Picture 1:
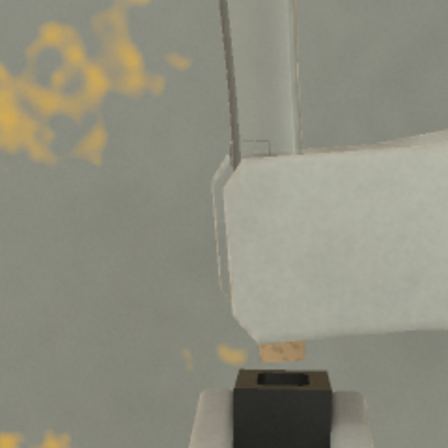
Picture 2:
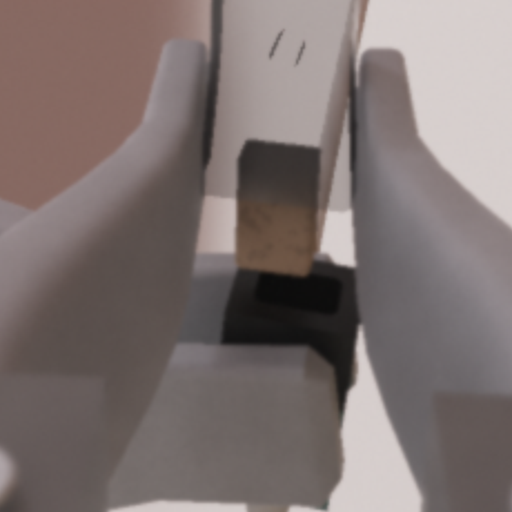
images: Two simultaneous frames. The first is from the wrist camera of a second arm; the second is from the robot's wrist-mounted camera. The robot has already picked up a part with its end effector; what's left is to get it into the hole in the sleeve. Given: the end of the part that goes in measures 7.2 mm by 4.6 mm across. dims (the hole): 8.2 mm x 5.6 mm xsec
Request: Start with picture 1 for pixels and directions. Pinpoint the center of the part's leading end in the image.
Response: [283, 354]

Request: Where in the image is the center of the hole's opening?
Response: [283, 379]

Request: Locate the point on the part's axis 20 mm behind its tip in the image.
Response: [270, 160]

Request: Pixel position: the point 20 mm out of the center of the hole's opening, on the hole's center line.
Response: [287, 191]

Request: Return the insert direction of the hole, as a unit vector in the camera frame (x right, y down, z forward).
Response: [-0.02, 0.99, 0.11]

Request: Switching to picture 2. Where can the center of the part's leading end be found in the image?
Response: [275, 259]

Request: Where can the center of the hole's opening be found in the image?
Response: [298, 289]

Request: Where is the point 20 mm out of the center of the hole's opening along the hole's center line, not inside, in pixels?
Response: [324, 112]

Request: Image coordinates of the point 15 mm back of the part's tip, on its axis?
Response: [281, 116]

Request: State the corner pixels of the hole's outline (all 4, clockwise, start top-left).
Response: [261, 263], [344, 279], [337, 317], [251, 300]

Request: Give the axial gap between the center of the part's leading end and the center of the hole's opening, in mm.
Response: 3.1

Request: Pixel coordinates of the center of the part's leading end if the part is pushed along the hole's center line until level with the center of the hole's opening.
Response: [271, 284]

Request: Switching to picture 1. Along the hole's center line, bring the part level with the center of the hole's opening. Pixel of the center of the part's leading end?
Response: [282, 383]

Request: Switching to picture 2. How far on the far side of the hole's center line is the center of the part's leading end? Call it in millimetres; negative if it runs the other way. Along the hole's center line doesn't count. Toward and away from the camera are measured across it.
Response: +0.2

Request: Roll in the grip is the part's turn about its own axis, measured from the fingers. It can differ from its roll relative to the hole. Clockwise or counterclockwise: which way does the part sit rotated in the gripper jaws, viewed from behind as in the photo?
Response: Clockwise

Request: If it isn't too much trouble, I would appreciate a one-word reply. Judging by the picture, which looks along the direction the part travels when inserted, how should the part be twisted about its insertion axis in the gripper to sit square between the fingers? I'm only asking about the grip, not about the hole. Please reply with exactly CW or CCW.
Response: CCW

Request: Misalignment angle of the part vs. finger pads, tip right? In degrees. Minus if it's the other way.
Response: 0

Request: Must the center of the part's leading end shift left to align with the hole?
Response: no

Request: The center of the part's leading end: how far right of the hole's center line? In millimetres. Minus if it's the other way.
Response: -2.6

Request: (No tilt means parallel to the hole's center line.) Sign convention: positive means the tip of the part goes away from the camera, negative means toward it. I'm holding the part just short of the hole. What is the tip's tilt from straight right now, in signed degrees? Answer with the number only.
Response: -5

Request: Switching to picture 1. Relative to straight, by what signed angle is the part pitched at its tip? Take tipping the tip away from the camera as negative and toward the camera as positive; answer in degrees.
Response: -5°

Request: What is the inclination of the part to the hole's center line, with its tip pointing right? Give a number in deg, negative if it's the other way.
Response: +5
